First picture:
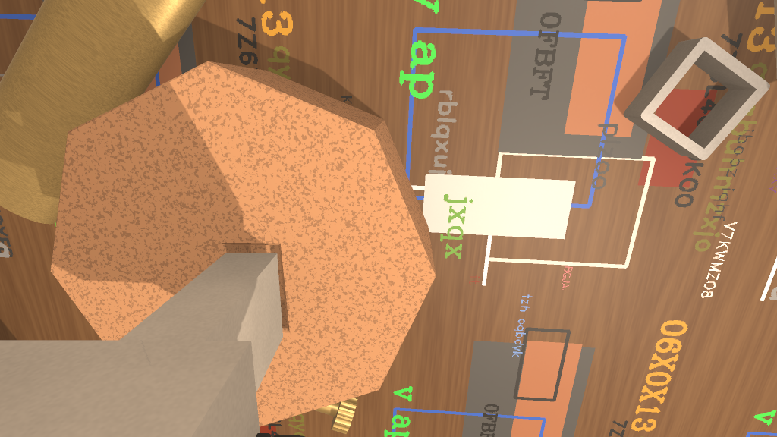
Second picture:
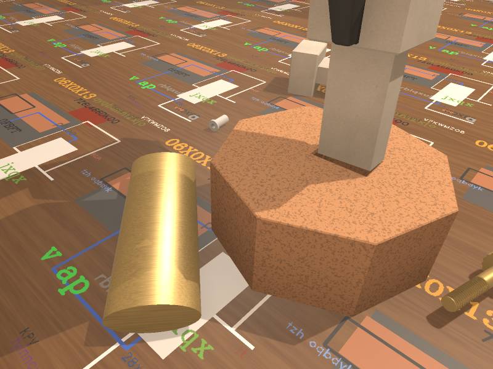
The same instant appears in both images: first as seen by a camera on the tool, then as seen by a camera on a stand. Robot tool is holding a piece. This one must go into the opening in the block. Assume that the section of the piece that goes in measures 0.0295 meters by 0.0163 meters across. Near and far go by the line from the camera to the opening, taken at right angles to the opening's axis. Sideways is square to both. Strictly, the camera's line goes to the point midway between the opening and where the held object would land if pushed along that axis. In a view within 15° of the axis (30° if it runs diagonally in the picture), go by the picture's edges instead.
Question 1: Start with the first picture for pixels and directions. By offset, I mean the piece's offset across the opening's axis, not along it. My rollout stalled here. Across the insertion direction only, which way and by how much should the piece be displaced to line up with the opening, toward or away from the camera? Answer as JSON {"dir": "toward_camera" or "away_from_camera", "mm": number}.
{"dir": "toward_camera", "mm": 1.4}
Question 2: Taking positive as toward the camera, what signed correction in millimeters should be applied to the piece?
+1.4 mm
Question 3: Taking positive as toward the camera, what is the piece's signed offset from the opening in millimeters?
-1.4 mm
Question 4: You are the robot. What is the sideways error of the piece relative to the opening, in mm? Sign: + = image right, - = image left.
+1.1 mm
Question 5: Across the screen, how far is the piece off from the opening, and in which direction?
1.1 mm to the right
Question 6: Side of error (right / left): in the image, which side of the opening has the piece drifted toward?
Right
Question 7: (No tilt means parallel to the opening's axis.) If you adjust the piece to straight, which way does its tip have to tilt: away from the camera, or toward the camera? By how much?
Toward the camera, 5 degrees
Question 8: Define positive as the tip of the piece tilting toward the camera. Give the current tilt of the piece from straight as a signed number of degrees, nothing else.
-5
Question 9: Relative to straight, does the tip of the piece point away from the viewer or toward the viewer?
away
